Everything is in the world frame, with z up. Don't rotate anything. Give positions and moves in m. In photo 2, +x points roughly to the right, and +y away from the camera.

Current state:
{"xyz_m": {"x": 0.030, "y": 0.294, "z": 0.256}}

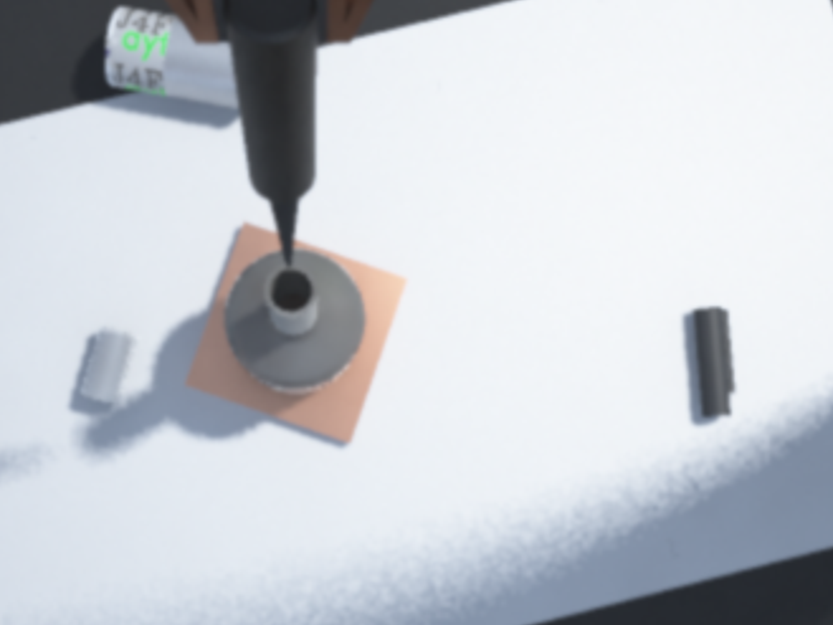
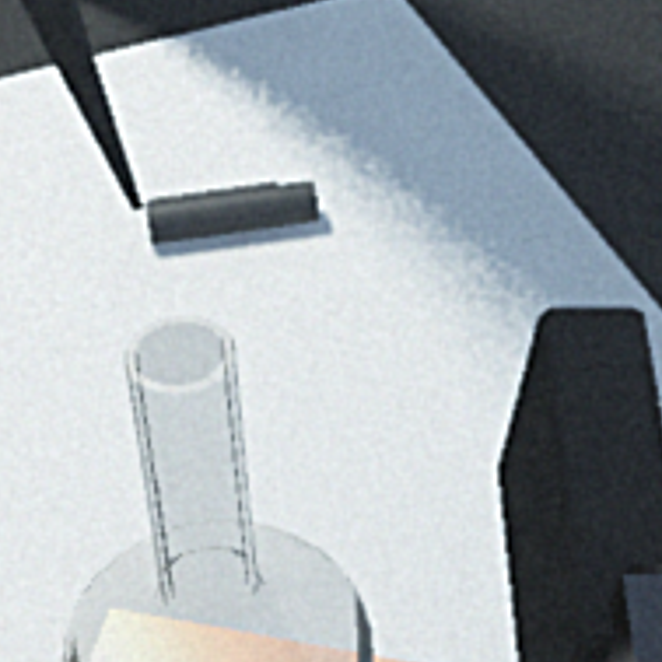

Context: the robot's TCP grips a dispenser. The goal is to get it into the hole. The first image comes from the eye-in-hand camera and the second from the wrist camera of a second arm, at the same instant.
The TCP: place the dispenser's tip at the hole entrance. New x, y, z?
{"x": 0.033, "y": 0.294, "z": 0.228}
